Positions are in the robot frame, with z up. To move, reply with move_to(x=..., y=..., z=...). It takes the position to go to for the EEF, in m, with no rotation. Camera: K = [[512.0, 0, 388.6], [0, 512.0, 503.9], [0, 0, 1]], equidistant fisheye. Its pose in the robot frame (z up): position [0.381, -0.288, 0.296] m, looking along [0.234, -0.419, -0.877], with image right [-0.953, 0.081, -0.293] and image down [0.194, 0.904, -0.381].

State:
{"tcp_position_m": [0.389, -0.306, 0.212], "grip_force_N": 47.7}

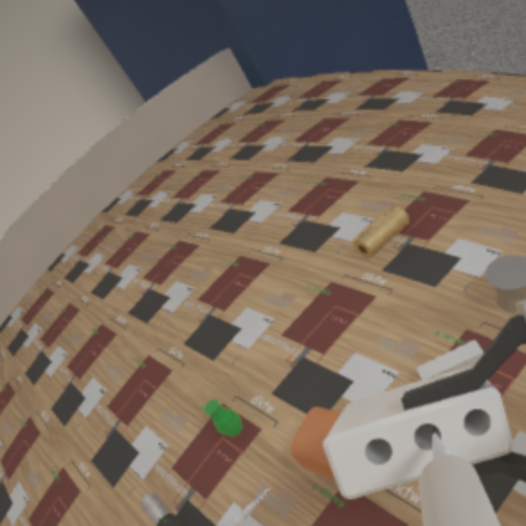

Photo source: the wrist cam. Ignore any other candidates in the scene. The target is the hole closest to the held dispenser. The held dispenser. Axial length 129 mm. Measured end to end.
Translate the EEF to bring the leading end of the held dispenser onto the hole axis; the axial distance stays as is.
move_to(x=0.392, y=-0.306, z=0.212)
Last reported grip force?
47.7 N
